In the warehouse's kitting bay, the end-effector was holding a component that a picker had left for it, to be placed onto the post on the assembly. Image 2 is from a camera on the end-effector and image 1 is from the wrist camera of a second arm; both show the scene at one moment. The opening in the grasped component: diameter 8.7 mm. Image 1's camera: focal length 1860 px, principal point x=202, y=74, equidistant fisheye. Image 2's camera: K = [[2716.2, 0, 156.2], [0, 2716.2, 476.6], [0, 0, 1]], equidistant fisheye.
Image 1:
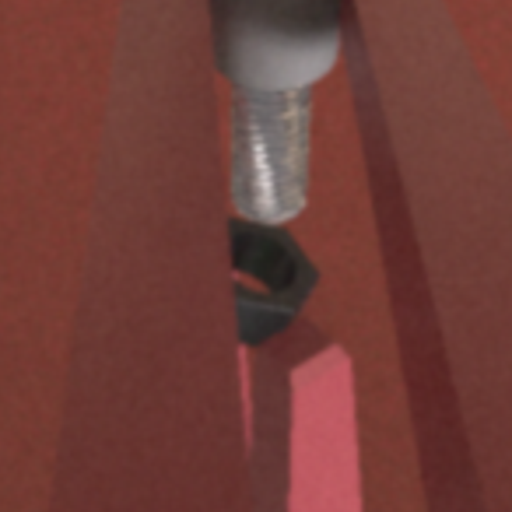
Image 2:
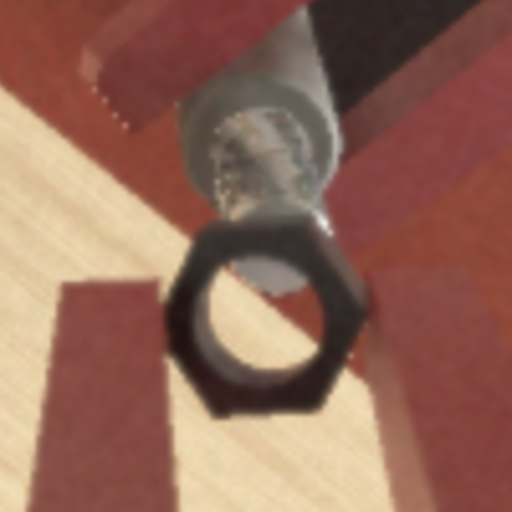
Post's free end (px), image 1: x=268, y=197
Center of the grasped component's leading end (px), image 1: x=259, y=261
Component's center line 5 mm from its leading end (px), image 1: x=244, y=290
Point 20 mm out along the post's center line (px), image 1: x=266, y=321
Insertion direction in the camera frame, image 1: [-0.01, -0.74, -0.67]
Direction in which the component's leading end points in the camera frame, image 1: [0.31, -0.71, -0.63]
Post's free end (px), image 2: x=278, y=246
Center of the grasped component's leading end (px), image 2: x=271, y=307
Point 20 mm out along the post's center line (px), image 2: x=300, y=360
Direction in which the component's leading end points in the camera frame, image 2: [0.16, -0.21, 0.96]
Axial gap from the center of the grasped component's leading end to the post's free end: 11 mm
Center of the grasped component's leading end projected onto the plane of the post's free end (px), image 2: x=260, y=246
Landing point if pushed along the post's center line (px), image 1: x=260, y=190
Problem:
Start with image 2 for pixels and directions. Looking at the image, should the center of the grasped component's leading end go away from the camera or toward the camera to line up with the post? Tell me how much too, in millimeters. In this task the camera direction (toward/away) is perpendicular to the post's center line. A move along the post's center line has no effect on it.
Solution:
0 mm
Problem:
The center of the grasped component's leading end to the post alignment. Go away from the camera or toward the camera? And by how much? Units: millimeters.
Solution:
0 mm
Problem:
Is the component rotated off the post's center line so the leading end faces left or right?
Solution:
Right
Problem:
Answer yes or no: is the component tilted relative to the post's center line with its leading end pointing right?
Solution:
Yes
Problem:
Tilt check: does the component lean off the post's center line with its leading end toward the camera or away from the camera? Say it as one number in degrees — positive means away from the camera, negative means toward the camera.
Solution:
+17
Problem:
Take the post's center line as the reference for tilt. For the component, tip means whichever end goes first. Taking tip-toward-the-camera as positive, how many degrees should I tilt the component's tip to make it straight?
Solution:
17 degrees
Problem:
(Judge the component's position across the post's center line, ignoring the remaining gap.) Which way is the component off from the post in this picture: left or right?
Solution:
left
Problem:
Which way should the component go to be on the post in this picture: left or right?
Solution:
right
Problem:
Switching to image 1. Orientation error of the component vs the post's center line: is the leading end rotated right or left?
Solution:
Right
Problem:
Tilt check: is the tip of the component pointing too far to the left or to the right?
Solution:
right
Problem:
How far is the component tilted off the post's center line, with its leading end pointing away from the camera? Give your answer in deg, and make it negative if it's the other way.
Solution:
+1
